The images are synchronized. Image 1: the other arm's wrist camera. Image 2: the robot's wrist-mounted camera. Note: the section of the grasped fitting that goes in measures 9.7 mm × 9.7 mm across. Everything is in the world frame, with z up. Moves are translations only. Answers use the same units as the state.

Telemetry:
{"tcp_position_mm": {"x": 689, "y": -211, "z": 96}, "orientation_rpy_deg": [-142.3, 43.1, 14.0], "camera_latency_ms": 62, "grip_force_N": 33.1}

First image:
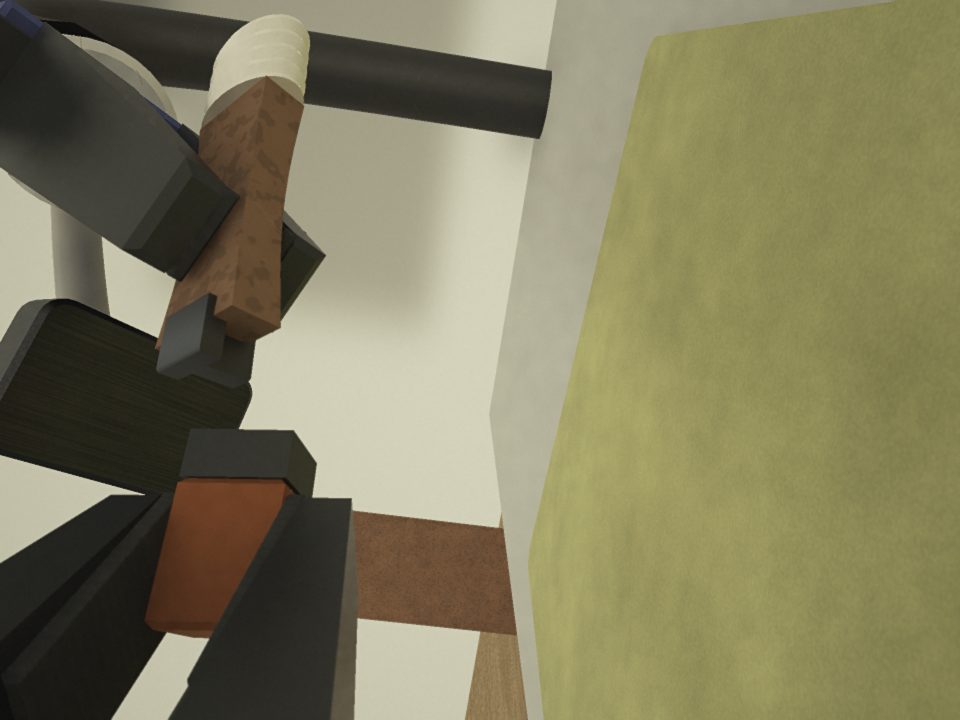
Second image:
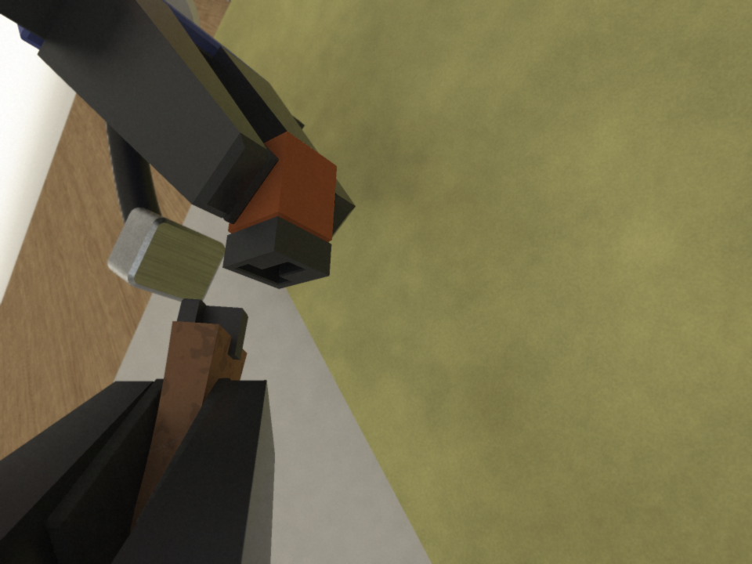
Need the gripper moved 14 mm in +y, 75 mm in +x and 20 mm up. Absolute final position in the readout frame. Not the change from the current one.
{"x": 764, "y": -197, "z": 116}
